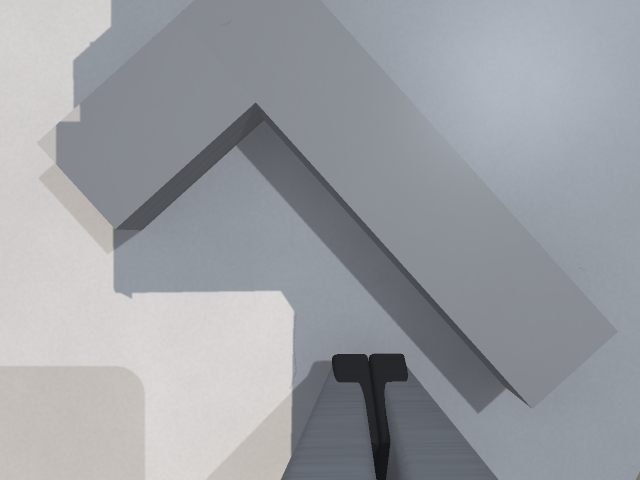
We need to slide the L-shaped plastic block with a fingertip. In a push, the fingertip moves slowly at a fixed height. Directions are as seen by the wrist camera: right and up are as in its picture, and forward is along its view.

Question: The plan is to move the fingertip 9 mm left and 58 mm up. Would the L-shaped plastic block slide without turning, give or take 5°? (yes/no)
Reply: no

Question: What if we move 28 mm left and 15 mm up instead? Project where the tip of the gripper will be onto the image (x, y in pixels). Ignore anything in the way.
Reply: (231, 304)

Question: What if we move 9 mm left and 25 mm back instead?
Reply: (328, 420)
